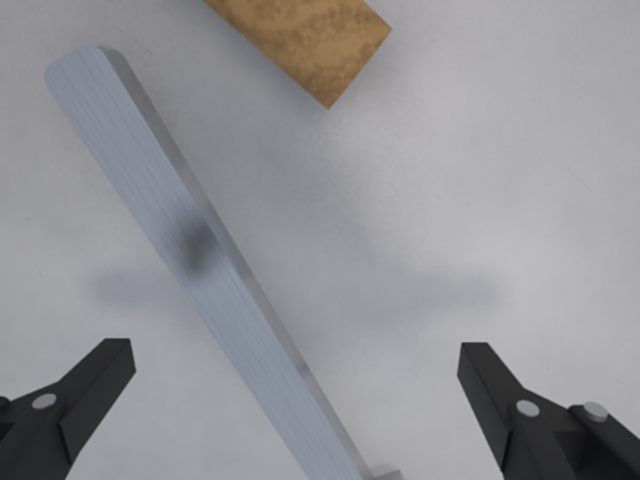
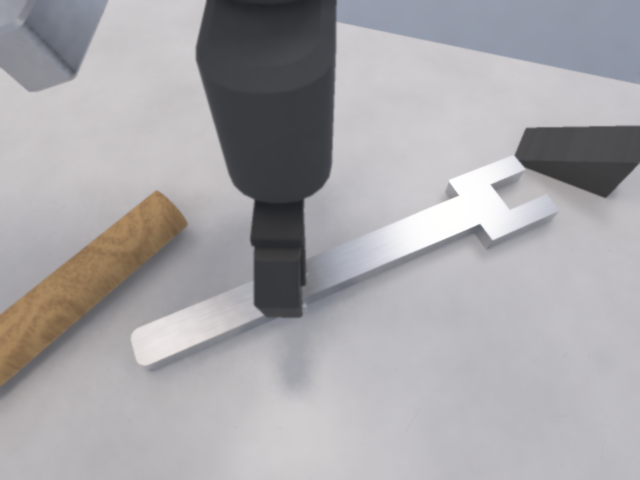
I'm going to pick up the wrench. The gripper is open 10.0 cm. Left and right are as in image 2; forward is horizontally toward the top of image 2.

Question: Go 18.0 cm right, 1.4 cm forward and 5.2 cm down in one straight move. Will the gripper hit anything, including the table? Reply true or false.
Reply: true
